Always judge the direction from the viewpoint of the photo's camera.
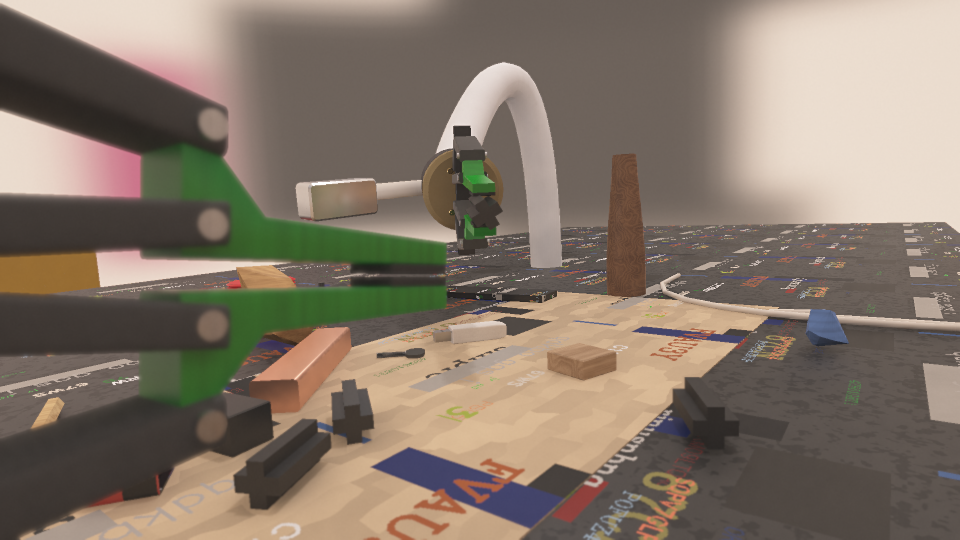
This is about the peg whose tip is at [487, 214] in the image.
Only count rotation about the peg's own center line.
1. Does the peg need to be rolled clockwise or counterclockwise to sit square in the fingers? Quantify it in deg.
30 degrees clockwise
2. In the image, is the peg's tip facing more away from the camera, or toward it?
Toward
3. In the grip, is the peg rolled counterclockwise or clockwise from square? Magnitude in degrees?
30 degrees counterclockwise
